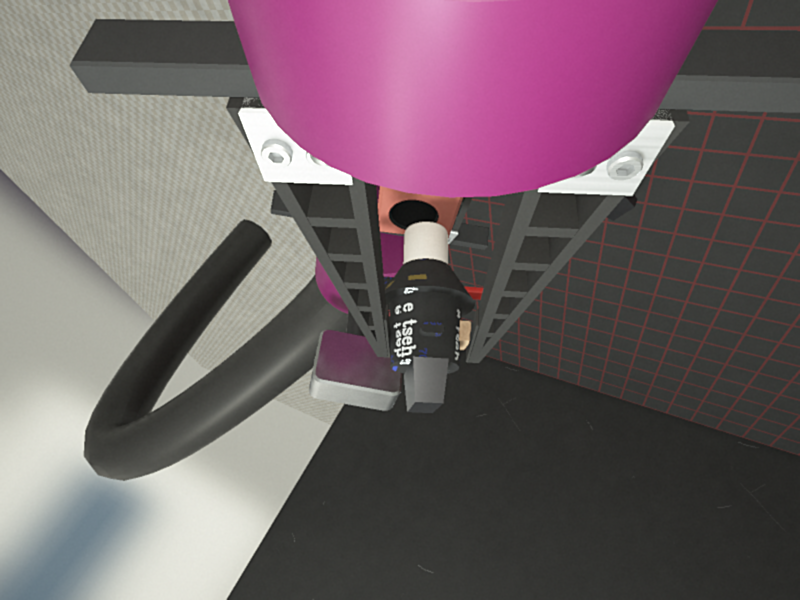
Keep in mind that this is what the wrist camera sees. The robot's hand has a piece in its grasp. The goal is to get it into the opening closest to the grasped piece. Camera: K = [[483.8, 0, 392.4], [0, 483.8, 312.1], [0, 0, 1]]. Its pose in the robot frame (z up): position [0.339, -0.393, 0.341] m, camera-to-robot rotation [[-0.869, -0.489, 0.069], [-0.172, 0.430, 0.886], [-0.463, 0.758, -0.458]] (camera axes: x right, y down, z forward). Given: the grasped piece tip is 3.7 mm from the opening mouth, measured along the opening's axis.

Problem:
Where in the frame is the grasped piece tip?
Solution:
(426, 232)
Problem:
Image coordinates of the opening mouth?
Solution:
(413, 216)
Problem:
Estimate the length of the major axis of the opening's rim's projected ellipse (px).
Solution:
45 px
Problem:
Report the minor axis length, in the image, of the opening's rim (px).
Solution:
28 px
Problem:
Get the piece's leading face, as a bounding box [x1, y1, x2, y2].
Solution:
[405, 222, 446, 242]
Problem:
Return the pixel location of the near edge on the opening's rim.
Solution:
(414, 201)
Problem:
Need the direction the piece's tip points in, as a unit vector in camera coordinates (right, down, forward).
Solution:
[0.03, -0.94, 0.35]
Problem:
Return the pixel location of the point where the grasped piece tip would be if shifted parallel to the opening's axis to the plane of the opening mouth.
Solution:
(426, 225)
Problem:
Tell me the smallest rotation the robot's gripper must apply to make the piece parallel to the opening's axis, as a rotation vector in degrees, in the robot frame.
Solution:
[5, 4, 2]
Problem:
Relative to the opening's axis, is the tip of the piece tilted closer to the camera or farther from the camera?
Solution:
Closer
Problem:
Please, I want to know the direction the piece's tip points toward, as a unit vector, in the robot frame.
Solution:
[0.45, -0.10, -0.89]
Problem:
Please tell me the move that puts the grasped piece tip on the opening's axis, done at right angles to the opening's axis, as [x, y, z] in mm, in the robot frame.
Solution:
[5.8, -4.4, 2.5]
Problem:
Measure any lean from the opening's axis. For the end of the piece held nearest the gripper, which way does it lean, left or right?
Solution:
right
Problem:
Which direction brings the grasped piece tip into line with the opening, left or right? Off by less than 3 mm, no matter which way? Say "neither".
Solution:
Left
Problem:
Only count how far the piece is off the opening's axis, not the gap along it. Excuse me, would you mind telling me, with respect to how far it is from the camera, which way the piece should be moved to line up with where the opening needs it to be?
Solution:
Nearer the camera
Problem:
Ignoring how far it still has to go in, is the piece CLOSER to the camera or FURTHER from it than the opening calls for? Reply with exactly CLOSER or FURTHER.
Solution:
FURTHER
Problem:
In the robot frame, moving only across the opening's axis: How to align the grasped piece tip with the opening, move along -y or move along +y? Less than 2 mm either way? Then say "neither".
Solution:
-y
